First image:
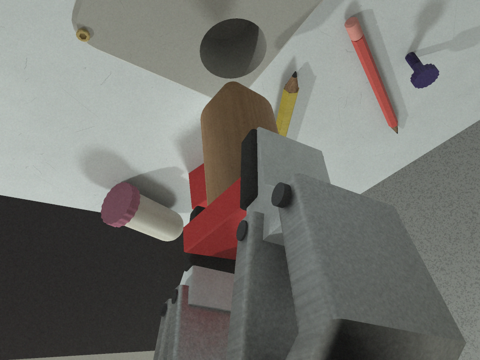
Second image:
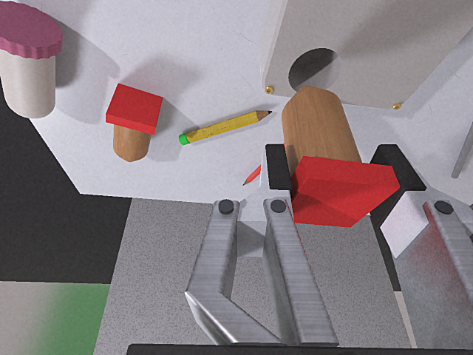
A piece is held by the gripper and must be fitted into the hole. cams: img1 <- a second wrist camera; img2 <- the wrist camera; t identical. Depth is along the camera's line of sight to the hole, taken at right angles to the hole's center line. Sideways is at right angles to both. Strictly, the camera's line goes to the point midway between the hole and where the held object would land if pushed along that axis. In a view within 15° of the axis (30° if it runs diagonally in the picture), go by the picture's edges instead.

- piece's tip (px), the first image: [232, 89]
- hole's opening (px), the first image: [233, 50]
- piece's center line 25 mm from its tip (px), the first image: [239, 134]
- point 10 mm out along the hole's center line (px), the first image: [237, 65]
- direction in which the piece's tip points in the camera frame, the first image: [-0.12, -0.82, 0.56]
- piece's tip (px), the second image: [305, 92]
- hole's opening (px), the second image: [314, 73]
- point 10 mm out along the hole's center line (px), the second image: [317, 84]
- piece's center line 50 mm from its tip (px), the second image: [323, 167]
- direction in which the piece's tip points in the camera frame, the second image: [0.02, -0.81, 0.58]
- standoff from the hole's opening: 16.4 mm
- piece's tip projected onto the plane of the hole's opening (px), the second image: [301, 73]
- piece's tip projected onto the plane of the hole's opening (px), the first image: [226, 65]
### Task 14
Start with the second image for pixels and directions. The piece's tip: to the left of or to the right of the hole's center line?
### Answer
left
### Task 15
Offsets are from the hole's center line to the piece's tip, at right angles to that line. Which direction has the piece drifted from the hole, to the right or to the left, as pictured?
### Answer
It has drifted to the left.
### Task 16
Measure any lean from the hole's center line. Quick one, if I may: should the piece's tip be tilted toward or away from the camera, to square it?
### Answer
Toward
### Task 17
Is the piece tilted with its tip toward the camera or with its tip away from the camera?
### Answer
It's tilted 2° with its tip away from the camera.
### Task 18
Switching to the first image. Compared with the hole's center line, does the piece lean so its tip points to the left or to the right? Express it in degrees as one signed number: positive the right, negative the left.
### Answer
+2
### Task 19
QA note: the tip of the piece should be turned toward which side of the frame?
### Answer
Left
